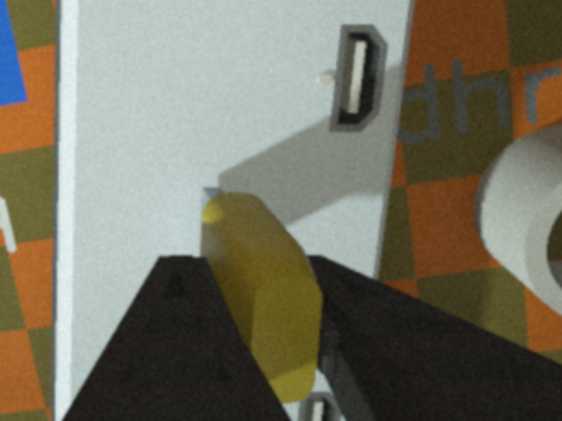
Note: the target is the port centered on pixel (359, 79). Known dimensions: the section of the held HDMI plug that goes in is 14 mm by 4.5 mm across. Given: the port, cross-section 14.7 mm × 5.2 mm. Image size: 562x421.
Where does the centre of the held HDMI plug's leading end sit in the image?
(213, 227)
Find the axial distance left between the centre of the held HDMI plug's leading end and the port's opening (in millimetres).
1.3 mm
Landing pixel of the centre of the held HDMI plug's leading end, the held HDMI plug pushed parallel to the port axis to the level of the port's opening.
(211, 223)
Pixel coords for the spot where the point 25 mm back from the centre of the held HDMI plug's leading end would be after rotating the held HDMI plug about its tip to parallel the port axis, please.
(266, 323)
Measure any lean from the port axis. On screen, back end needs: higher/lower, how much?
Lower, 2°
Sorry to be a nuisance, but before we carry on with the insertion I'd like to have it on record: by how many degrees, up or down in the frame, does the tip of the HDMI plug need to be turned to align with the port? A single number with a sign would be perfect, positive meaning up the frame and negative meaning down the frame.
+2°
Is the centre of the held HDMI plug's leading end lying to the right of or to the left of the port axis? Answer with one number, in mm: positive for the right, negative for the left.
-21.3
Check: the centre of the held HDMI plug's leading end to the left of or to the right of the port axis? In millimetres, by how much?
Left, 21.3 mm
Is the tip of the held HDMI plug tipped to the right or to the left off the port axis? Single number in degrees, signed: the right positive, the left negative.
-1
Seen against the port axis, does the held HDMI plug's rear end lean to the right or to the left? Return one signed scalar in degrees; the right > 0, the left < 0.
1
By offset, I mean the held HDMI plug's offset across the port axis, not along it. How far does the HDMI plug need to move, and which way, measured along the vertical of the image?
24.0 mm toward the top
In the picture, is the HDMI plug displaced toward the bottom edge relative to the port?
Yes
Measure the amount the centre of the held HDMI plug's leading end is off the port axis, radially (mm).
32.1 mm
